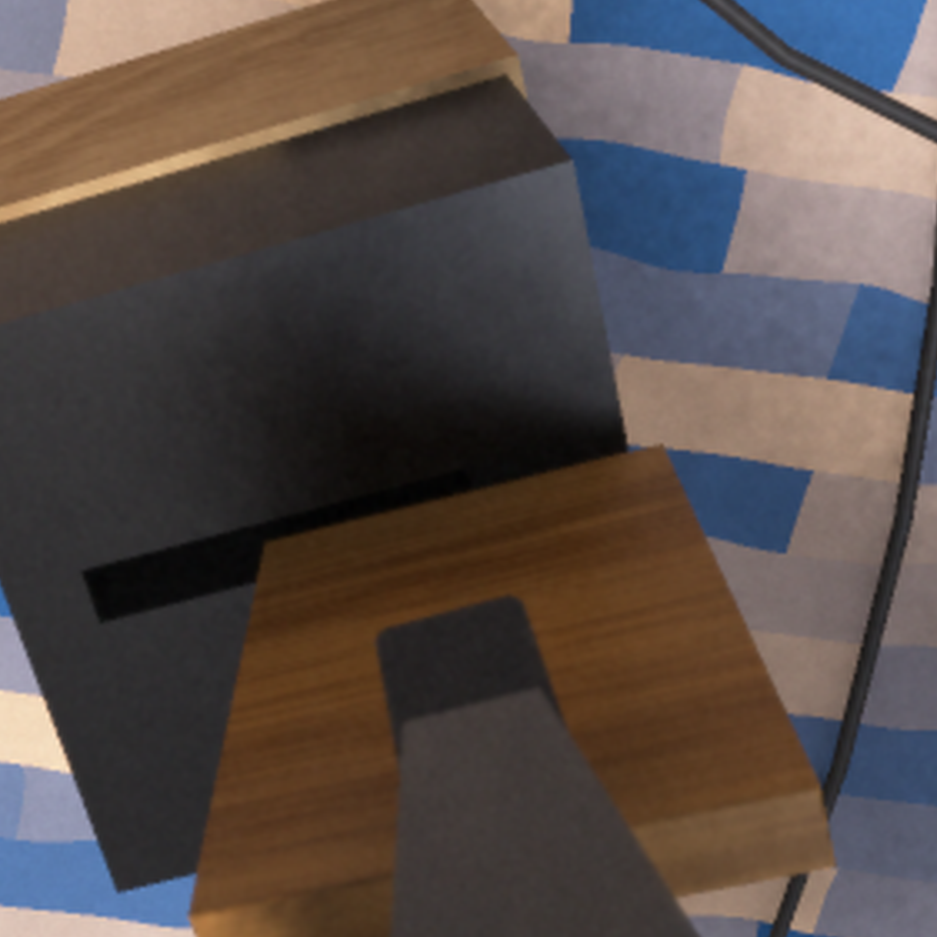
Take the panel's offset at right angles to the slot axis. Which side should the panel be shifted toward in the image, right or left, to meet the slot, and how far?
Left, 19 mm
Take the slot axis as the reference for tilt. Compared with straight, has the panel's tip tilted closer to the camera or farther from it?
Farther from the camera.
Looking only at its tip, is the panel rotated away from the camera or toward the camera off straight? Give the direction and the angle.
Away from the camera, 7°
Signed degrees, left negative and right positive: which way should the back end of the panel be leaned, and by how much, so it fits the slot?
+5°
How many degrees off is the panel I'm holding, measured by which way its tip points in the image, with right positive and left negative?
5°
